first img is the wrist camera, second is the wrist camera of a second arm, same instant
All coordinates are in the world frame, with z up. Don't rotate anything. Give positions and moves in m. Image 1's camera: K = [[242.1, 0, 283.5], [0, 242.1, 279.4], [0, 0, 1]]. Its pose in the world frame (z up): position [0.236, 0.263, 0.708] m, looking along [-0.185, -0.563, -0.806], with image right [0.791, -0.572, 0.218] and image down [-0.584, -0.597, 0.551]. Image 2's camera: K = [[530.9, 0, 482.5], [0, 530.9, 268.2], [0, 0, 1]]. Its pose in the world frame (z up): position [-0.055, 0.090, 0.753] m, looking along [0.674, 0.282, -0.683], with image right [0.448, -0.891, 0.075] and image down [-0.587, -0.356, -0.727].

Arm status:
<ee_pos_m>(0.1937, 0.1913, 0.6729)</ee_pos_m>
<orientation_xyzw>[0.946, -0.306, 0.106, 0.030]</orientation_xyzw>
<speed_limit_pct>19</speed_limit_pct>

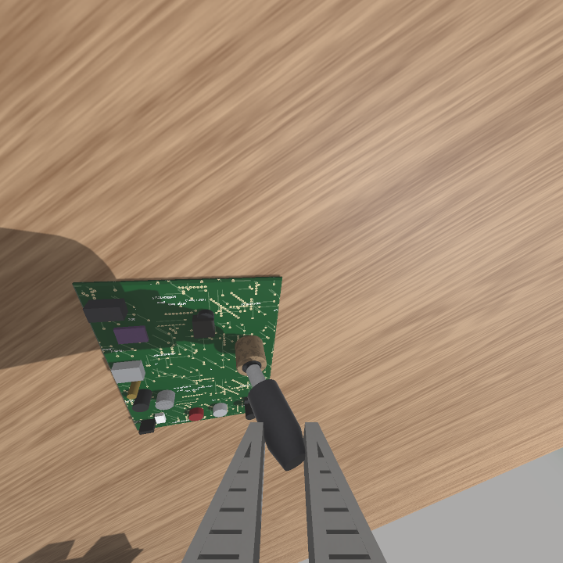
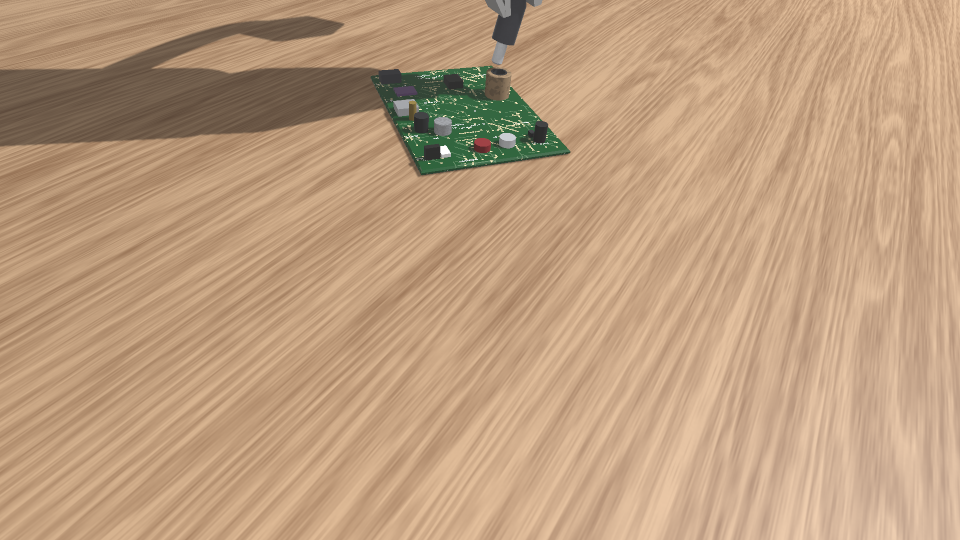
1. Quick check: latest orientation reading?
[0.946, -0.306, 0.106, 0.030]
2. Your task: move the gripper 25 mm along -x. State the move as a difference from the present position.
(-0.0250, 0.0000, 0.0000)
